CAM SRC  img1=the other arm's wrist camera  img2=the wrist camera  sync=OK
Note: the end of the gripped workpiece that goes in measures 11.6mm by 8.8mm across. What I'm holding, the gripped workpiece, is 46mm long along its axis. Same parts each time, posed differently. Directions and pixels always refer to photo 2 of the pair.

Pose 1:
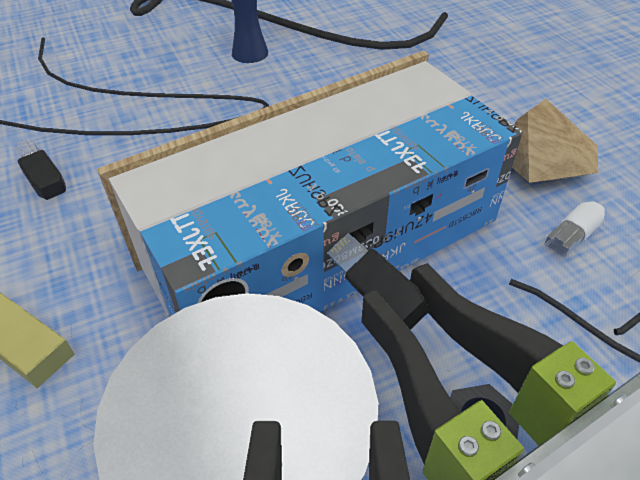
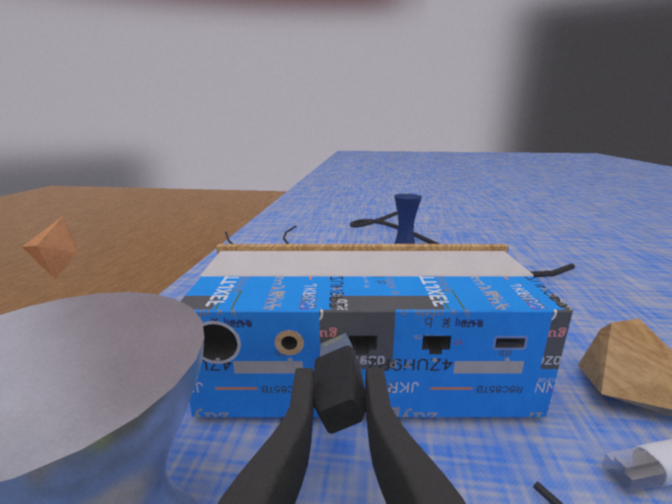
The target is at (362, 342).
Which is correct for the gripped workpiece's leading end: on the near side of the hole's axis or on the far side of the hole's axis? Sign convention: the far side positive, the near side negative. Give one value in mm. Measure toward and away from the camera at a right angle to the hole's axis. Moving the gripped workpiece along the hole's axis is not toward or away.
-0.9

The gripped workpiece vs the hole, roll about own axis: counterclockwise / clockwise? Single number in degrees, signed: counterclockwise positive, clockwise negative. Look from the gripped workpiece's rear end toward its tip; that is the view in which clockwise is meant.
24

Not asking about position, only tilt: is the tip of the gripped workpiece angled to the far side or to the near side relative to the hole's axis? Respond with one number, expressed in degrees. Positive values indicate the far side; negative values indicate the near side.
7

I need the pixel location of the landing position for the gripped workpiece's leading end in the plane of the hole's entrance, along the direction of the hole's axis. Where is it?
(336, 342)

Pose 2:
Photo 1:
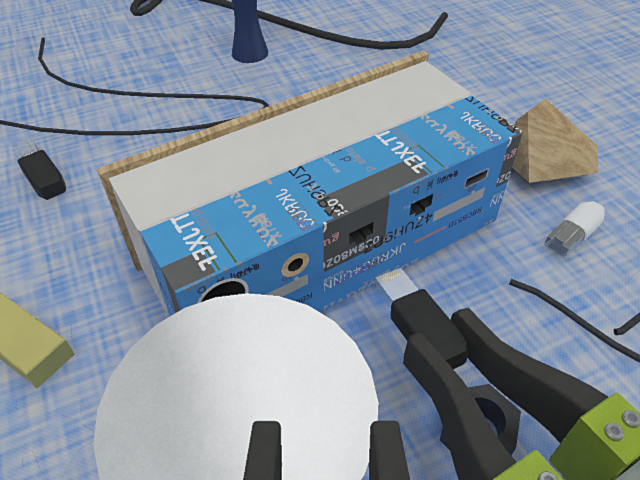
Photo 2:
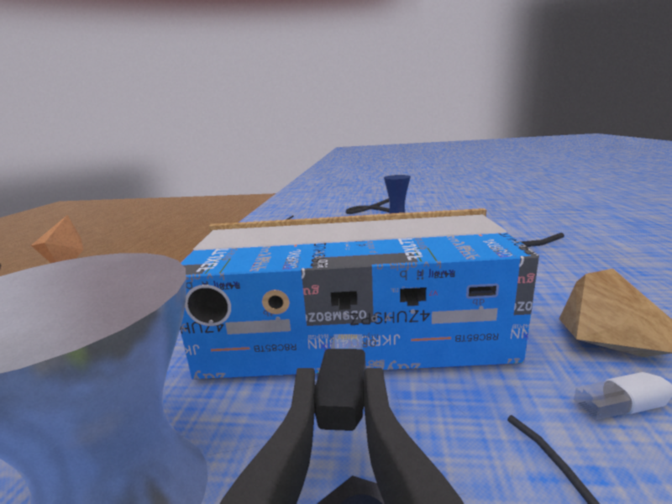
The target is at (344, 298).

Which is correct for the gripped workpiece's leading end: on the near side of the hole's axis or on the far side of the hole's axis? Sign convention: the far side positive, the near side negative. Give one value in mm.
10.6

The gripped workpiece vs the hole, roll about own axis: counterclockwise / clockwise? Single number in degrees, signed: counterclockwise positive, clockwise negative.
0

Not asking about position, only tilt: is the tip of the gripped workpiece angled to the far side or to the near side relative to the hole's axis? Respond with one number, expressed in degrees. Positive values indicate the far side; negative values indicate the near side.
5

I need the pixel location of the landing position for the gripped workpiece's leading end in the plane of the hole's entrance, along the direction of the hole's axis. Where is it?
(347, 318)

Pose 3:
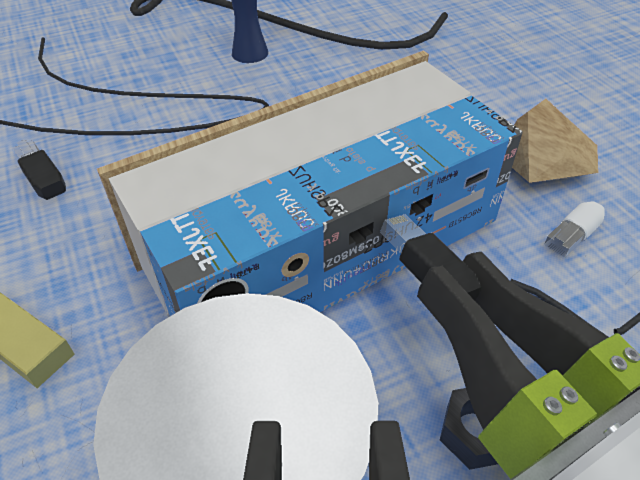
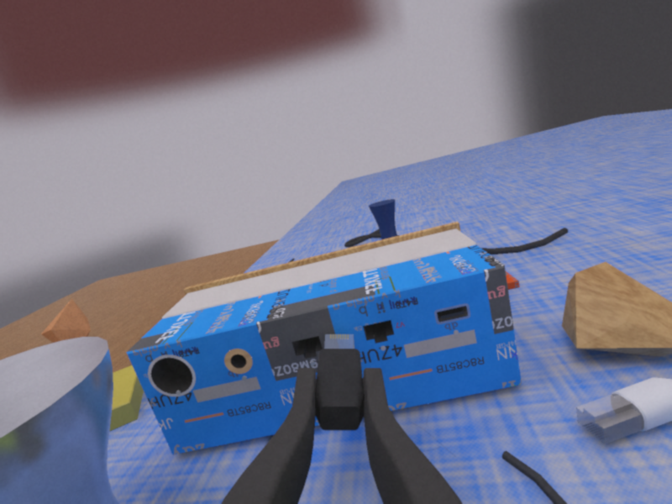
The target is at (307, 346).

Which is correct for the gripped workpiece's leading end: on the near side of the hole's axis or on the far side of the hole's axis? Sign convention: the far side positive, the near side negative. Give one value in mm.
-5.2

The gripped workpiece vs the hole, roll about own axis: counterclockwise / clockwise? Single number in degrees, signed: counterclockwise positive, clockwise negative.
-14

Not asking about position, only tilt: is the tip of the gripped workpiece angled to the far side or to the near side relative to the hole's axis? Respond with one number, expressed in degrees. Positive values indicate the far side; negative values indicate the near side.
0

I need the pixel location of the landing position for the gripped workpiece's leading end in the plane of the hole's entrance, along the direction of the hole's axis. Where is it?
(339, 338)

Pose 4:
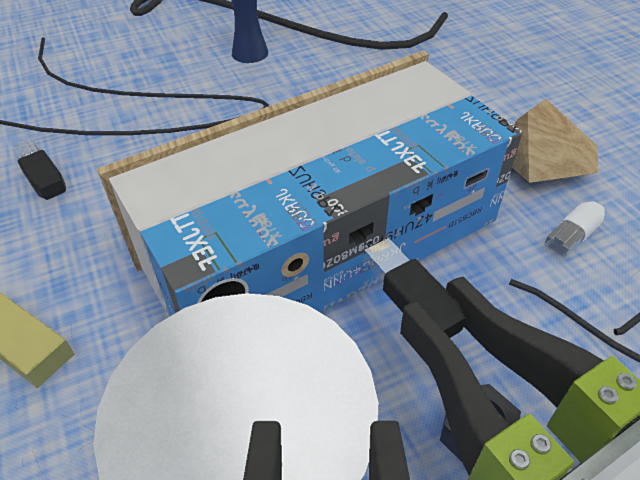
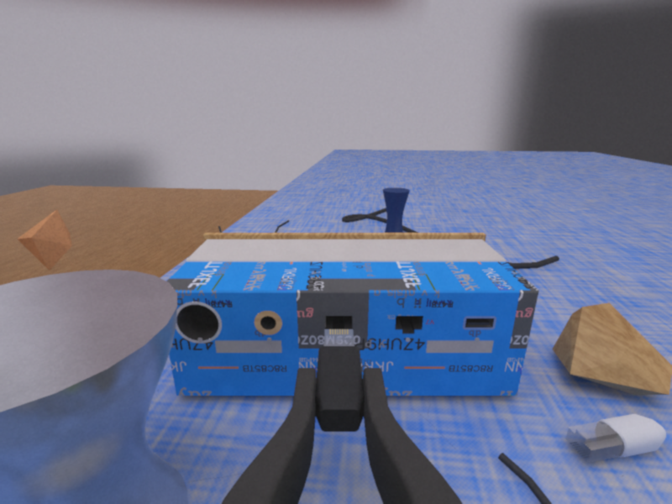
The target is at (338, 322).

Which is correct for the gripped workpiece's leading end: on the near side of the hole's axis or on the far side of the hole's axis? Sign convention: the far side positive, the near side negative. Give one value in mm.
0.0

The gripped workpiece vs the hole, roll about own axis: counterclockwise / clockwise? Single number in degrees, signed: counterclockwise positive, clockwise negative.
0

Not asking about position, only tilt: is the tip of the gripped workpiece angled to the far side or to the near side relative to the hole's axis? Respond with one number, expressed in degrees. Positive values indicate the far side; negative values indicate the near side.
0

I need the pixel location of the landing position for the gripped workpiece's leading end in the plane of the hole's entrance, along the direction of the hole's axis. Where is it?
(338, 322)

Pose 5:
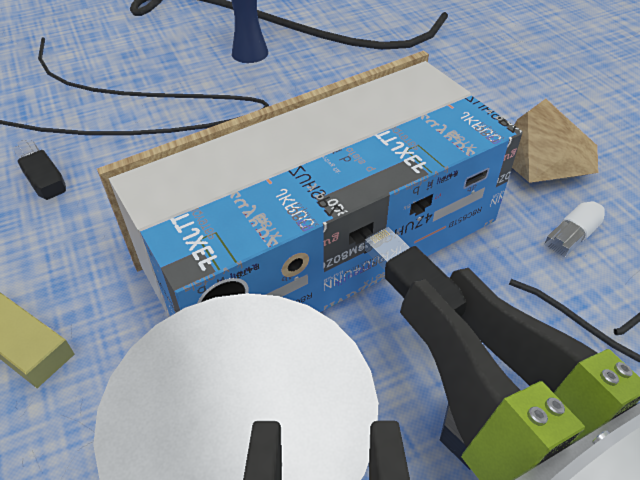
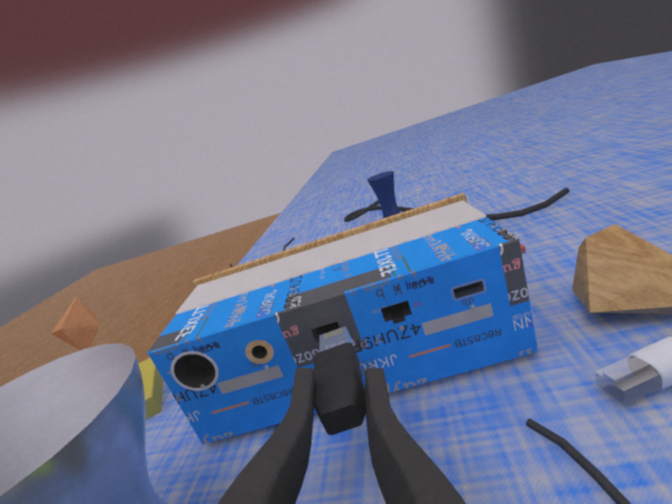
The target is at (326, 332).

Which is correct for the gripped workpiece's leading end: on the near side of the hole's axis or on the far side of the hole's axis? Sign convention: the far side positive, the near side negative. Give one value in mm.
-0.9

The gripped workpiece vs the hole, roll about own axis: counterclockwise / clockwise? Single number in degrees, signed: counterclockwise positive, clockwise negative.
3

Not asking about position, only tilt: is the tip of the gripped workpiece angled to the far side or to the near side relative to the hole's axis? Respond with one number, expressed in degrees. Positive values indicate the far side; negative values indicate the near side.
1

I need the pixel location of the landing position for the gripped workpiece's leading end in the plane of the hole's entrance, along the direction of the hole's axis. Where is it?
(335, 330)

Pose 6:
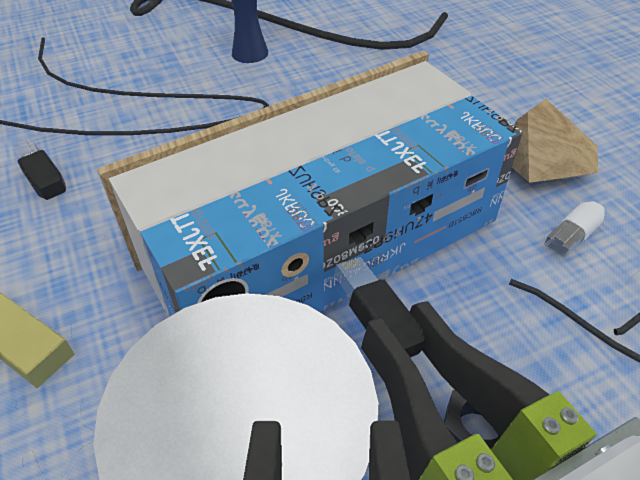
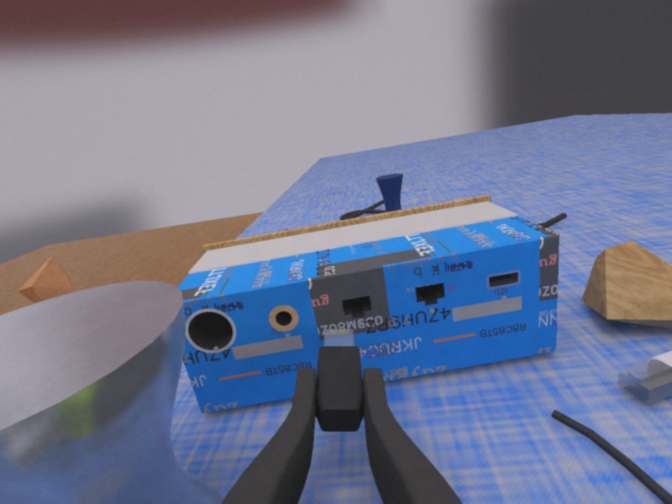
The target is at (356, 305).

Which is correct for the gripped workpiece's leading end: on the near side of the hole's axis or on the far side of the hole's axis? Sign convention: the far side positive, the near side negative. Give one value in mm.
10.1

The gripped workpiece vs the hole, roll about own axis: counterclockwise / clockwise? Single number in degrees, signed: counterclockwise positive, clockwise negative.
-10

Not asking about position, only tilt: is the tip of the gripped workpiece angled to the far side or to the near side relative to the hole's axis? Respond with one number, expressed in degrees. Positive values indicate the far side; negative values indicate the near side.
-1

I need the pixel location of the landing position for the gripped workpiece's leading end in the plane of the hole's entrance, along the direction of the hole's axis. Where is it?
(338, 330)
